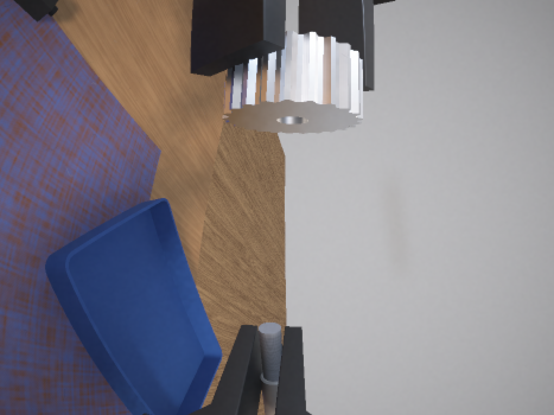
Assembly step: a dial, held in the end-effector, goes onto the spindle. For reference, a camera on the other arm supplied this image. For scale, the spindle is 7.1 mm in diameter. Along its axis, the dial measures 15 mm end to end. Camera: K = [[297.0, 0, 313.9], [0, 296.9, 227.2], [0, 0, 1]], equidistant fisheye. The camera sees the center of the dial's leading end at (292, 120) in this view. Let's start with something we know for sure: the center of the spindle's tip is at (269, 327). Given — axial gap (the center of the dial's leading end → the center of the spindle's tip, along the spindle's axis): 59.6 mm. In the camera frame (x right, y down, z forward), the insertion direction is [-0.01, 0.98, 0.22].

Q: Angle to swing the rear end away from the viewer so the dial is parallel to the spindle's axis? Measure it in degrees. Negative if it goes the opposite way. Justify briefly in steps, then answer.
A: Leading end at (292, 120)
10 mm back along its center line: (294, 81)
If it were straight, that would be at (293, 80)
The difference has a component of 1.1 px away from the viewer
At about 1.13 px/mm, that's 1.1 / 1.13 = 1.0 mm
Its rear end leans asin(1.0 / 10) = 6° that way, so its leading end points toward the viewer
Answer: -6
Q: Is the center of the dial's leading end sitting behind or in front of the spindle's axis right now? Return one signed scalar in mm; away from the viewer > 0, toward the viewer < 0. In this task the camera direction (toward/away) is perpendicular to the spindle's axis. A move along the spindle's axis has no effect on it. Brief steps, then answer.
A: Leading end at (292, 120), spindle at (269, 327)
Gap along the axis ≈ 59.6 mm
Pushed straight on, it lands at (295, 345)
Its miss has a component of 18.7 px toward the viewer
Scale that way ≈ 1.82 px/mm
Offset = 18.7 / 1.82 = 10.3 mm
Answer: -10.3
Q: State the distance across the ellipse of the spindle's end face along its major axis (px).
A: 23
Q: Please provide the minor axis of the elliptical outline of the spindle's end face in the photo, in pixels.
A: 12
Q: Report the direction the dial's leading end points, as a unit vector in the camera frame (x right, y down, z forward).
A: [-0.02, 0.99, 0.12]
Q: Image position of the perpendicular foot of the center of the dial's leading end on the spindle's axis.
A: (263, 126)
